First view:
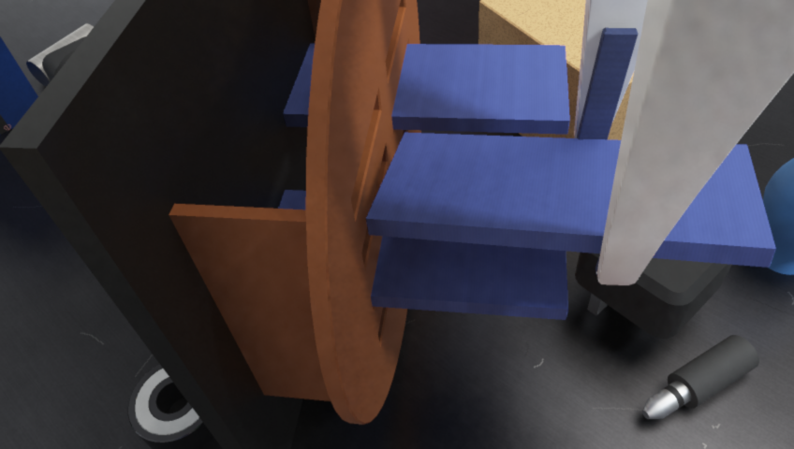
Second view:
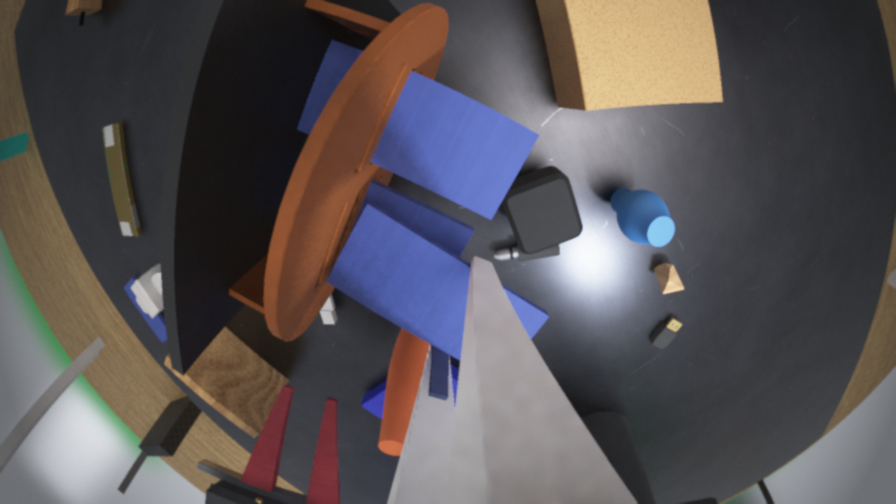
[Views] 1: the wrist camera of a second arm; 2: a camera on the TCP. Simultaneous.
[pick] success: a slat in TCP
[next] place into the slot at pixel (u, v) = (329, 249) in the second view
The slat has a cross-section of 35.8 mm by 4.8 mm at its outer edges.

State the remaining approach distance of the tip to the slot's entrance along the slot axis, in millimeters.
3.7 mm
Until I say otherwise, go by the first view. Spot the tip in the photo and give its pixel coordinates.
(387, 179)
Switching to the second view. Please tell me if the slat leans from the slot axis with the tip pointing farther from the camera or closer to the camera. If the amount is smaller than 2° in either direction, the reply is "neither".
neither
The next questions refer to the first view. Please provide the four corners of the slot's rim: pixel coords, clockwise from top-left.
(378, 90), (381, 109), (355, 219), (351, 199)
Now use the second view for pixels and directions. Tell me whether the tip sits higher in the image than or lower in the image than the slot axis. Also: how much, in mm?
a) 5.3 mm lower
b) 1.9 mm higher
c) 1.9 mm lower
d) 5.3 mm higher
d
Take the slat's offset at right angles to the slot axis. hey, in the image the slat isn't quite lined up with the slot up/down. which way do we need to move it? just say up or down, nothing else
down
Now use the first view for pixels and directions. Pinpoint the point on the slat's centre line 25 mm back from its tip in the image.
(489, 185)
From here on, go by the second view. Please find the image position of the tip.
(347, 242)
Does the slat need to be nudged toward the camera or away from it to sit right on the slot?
Toward it
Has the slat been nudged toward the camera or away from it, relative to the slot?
Away from it
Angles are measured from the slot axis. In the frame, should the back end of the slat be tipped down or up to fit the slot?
up
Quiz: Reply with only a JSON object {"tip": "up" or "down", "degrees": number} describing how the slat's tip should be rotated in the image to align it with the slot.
{"tip": "down", "degrees": 7}
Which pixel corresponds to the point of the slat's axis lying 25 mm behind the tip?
(402, 277)
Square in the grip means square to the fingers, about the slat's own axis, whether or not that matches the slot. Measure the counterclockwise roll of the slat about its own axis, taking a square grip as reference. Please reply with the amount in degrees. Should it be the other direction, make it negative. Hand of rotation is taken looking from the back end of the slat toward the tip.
-10
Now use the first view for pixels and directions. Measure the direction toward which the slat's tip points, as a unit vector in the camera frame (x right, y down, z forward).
[-0.96, -0.07, 0.26]
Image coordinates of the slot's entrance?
(367, 150)
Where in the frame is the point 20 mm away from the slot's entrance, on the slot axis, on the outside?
(453, 153)
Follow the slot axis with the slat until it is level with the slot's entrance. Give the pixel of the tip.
(372, 179)
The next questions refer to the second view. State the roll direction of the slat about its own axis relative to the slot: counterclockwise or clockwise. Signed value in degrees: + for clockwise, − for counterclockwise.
9
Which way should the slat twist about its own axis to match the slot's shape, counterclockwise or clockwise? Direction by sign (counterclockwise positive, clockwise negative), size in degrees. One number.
9
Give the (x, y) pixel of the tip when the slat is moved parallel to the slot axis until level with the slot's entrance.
(338, 238)
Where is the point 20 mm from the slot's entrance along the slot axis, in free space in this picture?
(378, 273)
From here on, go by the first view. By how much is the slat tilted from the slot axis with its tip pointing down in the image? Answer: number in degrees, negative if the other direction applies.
-1
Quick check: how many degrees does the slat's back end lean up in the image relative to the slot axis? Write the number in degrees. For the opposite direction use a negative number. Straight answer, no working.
-1
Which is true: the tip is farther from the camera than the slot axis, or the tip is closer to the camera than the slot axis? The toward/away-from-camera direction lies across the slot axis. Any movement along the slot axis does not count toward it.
farther
